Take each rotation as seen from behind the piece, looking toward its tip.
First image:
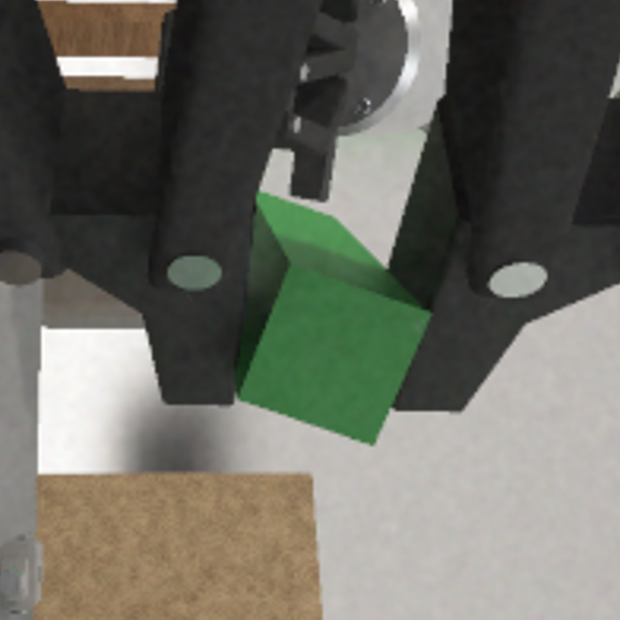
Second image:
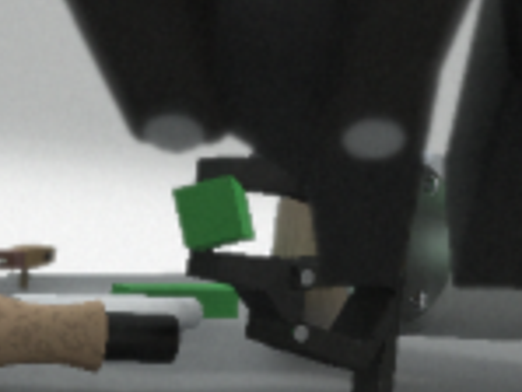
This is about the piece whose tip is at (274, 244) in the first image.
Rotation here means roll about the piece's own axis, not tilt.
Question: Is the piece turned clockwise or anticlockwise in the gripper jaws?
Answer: Clockwise

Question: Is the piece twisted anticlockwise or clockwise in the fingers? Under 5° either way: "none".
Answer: Clockwise
